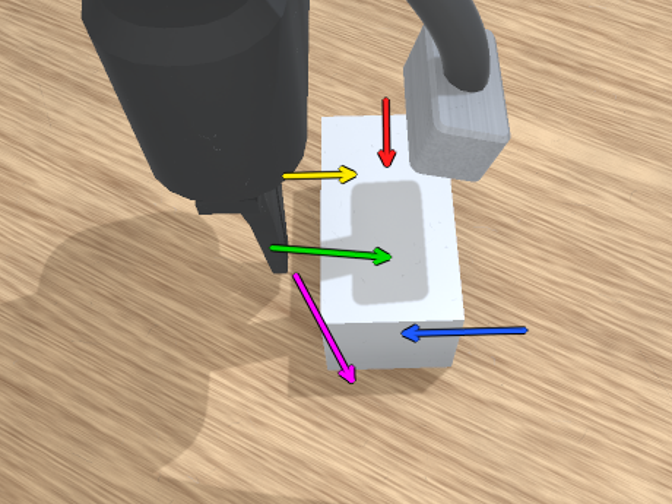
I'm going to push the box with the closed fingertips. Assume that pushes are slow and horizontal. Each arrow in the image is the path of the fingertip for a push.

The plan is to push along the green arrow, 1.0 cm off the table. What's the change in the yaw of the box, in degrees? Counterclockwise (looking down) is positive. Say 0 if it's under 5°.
0
